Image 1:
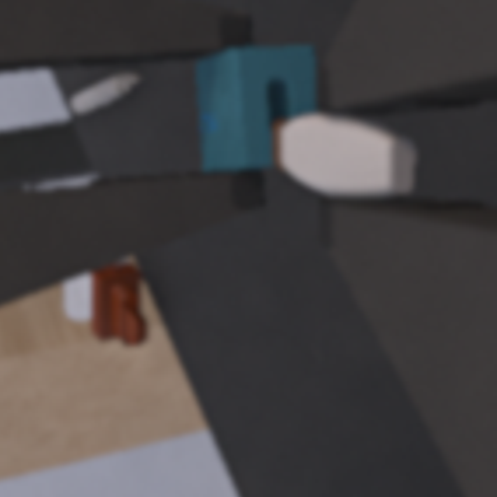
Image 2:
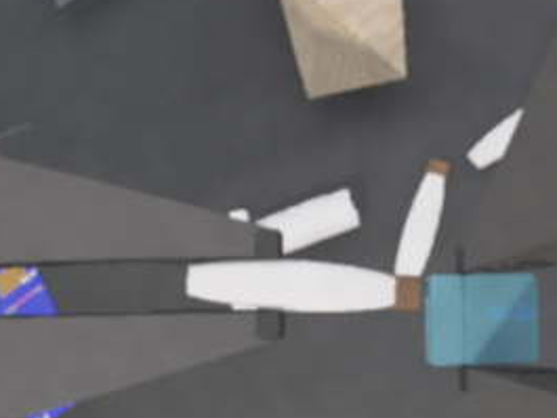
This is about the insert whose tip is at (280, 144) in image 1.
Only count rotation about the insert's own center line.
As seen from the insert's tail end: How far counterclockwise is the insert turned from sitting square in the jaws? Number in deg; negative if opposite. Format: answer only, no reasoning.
0
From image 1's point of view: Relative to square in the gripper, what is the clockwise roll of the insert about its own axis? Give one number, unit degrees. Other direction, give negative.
0
